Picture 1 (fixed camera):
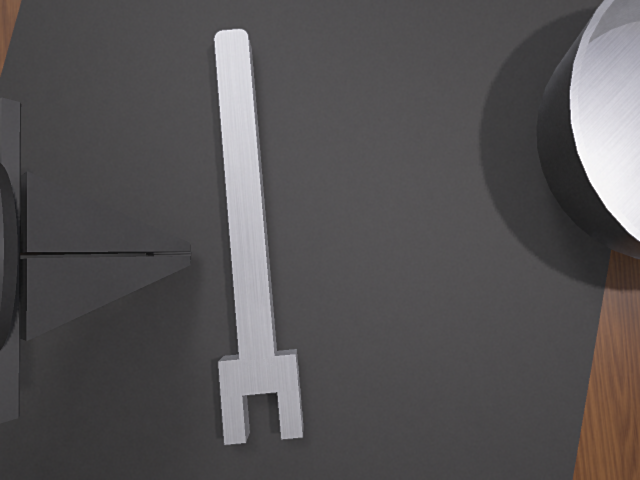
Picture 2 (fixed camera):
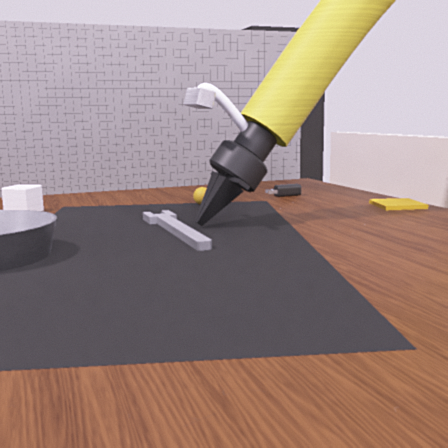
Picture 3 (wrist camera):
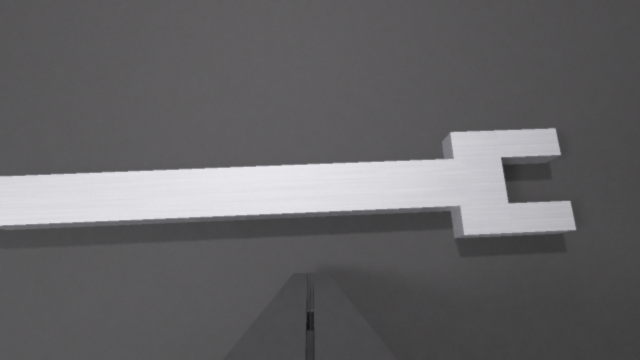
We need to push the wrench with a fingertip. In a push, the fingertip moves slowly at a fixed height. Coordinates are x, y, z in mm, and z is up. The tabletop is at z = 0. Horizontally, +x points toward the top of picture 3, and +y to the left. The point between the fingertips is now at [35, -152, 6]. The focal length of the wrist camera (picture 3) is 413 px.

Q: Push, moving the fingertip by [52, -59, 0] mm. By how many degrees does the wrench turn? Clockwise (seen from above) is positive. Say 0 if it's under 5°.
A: -13

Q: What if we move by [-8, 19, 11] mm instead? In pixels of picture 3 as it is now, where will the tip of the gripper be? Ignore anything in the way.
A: [252, 305]
